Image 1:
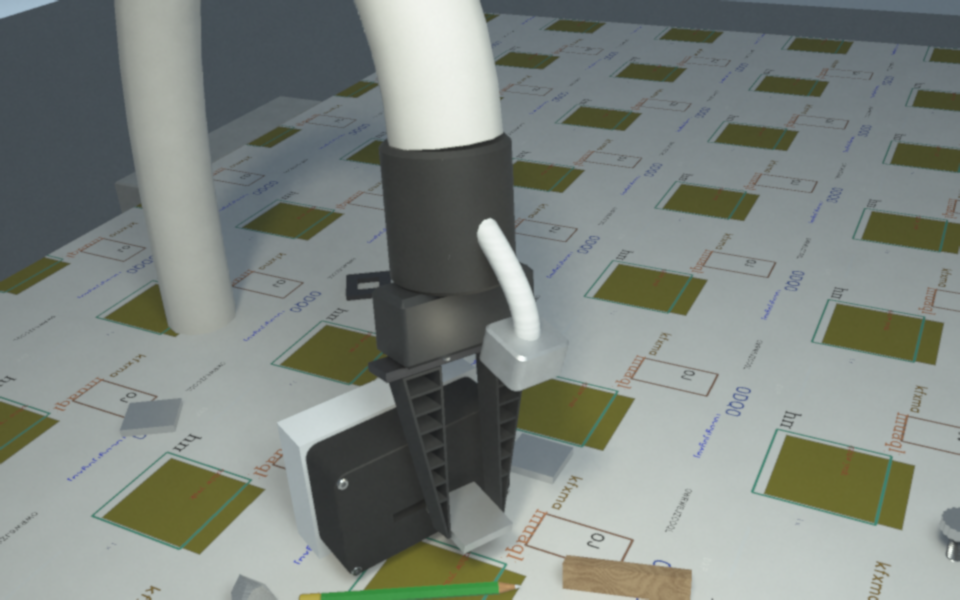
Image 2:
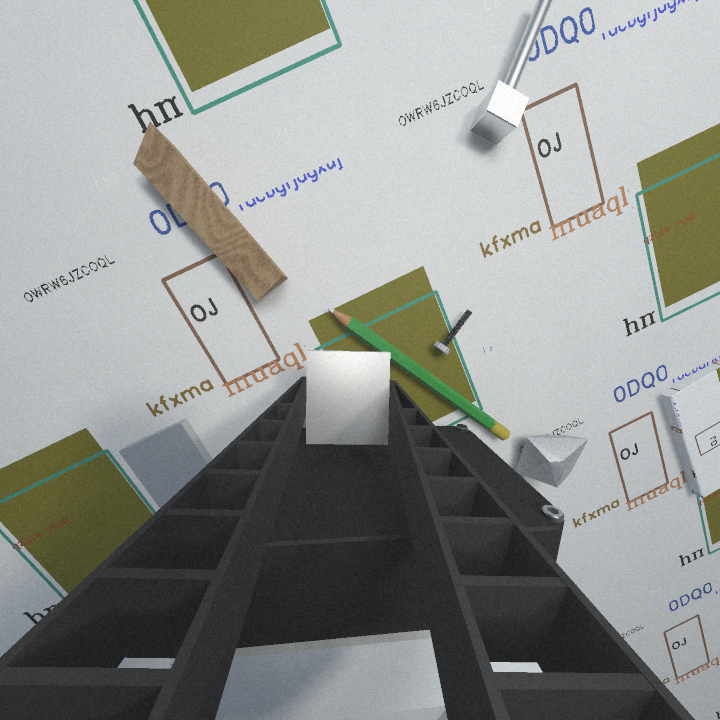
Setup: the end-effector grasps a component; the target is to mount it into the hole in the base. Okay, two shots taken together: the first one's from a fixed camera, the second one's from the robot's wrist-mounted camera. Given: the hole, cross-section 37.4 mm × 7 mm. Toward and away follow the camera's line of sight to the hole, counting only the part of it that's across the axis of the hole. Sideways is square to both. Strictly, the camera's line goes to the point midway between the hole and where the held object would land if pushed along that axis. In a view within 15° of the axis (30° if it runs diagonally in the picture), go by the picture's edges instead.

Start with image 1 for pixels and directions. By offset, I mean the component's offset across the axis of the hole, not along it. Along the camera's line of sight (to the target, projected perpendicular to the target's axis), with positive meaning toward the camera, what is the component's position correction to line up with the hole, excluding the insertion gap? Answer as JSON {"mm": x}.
{"mm": 7.6}

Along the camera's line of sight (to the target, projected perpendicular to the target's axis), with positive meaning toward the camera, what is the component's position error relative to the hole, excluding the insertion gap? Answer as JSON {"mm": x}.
{"mm": -7.6}

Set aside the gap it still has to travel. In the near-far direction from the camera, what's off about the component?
It's too far from the camera.

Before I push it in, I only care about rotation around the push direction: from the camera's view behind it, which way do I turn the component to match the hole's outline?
Counterclockwise

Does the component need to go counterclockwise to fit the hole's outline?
Yes

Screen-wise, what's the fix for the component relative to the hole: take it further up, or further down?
Take it further down on the screen.

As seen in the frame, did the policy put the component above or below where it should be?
Above

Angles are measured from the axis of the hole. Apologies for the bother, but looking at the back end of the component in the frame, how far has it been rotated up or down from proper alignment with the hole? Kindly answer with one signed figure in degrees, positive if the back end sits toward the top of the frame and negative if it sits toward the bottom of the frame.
-4°

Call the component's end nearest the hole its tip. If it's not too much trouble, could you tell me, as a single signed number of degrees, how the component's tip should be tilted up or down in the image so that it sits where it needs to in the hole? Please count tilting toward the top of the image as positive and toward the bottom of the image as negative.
-4°

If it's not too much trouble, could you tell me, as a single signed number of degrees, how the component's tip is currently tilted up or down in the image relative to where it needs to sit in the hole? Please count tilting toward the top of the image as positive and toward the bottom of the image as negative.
+4°

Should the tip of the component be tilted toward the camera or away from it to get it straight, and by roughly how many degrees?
Away from the camera, 7°

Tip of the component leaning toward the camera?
Yes

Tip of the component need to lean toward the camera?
No
